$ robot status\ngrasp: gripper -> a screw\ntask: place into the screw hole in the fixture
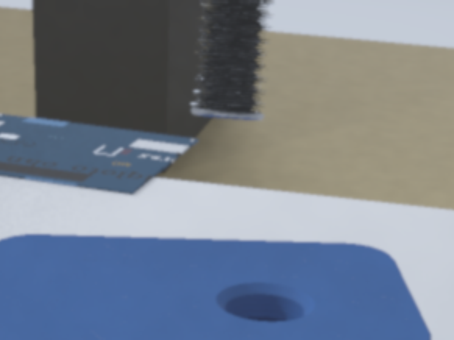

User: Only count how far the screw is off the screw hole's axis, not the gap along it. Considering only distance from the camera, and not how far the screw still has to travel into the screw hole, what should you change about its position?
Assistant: Move it closer to the camera

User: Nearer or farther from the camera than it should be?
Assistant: farther

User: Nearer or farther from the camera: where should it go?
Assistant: nearer

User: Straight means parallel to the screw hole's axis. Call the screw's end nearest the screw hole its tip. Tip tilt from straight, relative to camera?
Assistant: 12° toward the camera.

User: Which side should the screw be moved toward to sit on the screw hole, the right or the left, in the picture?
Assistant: right

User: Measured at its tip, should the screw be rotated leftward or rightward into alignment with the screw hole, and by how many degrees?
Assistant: Rightward, 2°

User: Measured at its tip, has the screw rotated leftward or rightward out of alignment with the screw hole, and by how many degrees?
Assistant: Leftward, 2°

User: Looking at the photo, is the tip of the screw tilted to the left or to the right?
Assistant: To the left.
